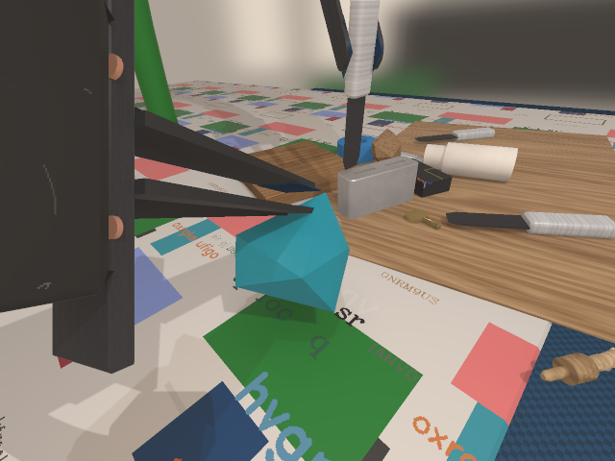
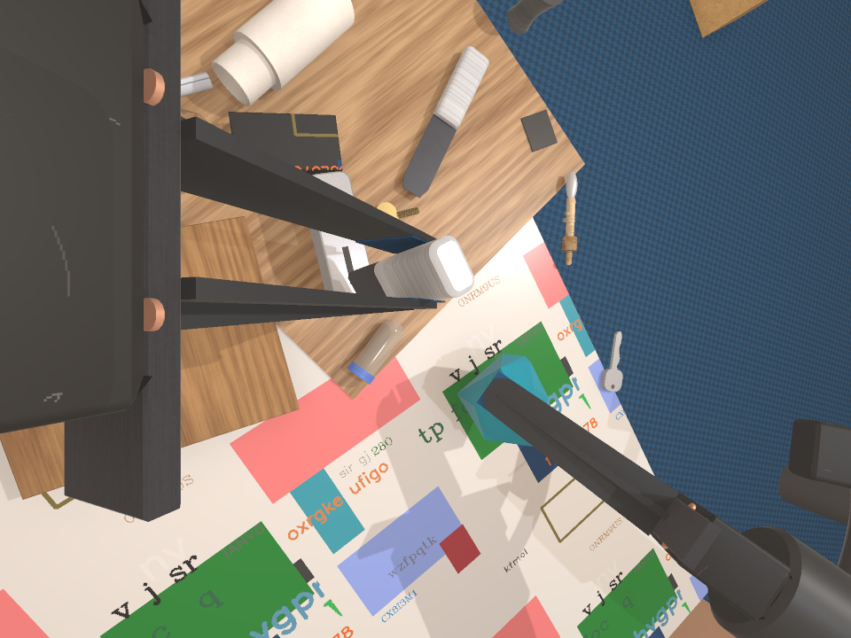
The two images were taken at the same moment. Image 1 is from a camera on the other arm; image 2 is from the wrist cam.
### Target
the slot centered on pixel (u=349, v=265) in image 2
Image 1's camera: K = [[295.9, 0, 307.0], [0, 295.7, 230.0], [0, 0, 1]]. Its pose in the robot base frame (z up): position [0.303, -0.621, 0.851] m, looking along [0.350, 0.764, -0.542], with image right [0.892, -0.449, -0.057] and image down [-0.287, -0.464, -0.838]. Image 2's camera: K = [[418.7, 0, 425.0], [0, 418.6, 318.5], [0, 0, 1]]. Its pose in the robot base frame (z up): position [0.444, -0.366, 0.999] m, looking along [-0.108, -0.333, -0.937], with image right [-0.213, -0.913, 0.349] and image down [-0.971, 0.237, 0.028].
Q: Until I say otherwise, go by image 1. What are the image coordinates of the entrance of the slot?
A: (364, 170)

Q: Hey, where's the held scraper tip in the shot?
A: (350, 167)

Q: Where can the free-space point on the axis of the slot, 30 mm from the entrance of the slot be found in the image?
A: (366, 137)

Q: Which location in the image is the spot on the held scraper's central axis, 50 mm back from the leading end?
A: (355, 108)

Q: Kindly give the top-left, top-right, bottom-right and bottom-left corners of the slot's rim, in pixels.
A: (353, 172), (373, 167), (376, 168), (355, 174)

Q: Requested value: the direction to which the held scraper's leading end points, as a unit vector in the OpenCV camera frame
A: [0.01, 0.79, 0.61]

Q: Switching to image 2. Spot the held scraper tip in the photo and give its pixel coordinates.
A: (354, 288)

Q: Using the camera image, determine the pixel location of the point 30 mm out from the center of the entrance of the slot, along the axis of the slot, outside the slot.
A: (359, 260)

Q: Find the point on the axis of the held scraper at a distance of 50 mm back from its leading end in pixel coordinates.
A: (384, 282)

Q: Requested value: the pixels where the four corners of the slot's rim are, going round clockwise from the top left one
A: (341, 247), (348, 246), (356, 283), (350, 284)

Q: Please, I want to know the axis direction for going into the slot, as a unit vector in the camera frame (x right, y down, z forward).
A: [-0.35, -0.03, 0.94]

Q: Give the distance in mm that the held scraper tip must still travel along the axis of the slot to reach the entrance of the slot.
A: 6 mm

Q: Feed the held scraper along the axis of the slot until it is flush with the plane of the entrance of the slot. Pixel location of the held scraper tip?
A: (352, 289)

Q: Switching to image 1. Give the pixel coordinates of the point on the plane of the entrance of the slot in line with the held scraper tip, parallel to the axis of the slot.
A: (350, 173)

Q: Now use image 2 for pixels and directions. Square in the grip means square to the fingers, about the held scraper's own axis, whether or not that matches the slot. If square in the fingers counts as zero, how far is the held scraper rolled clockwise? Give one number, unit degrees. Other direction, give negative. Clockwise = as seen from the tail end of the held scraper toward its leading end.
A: -30

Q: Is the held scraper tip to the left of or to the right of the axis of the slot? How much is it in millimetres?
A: Right, 2 mm

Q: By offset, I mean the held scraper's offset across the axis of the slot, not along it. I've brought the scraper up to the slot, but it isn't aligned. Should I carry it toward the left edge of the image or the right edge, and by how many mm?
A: The left edge, 2 mm

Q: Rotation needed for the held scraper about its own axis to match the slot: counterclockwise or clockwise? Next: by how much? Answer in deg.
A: Clockwise, 16°

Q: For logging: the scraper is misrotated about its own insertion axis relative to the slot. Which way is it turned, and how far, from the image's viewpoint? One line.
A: counterclockwise 16 degrees

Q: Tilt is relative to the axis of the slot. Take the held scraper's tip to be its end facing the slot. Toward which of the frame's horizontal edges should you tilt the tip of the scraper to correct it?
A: Toward the top edge

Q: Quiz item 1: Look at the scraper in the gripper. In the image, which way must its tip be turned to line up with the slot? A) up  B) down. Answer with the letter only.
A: A

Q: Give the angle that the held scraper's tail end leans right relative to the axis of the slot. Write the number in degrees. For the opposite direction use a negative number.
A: 6

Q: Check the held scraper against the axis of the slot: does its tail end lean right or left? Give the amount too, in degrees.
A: Right, 6°

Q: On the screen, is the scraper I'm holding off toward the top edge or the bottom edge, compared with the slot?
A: bottom

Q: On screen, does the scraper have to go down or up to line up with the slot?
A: Up
